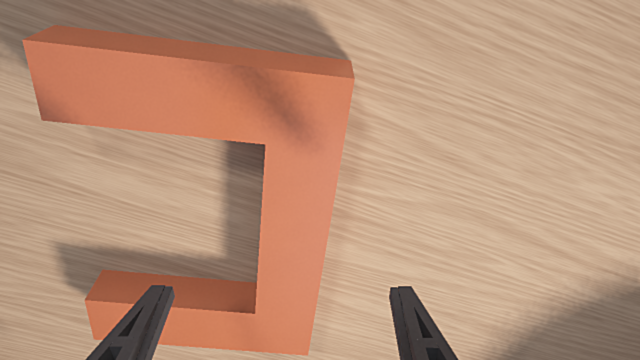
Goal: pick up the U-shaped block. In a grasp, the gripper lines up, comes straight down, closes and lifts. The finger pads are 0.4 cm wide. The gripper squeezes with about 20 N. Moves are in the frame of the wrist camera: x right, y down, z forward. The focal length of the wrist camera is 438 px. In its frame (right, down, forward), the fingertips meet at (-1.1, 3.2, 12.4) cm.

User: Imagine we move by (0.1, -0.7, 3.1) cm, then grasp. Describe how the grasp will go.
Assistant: The fingers miss it, and close on air.

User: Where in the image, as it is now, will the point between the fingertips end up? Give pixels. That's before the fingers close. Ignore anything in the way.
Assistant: (291, 249)
